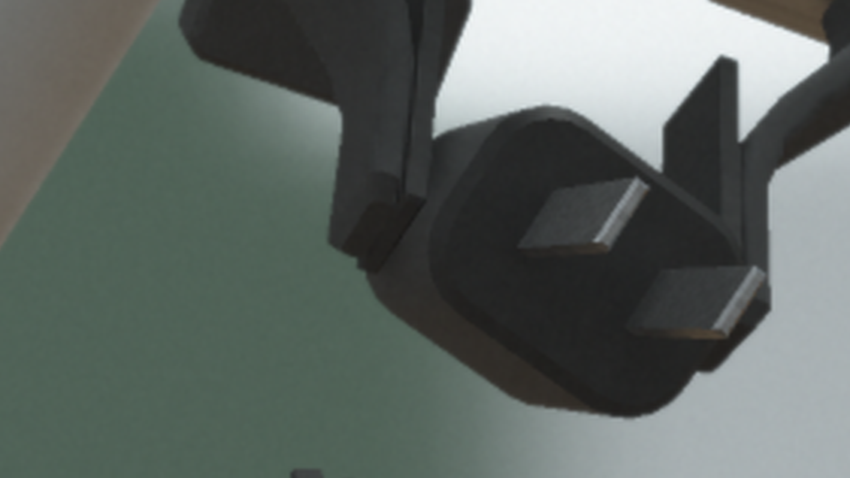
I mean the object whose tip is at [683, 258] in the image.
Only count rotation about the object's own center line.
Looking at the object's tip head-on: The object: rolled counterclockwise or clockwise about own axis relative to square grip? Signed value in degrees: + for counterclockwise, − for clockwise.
-16

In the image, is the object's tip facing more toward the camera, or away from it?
toward
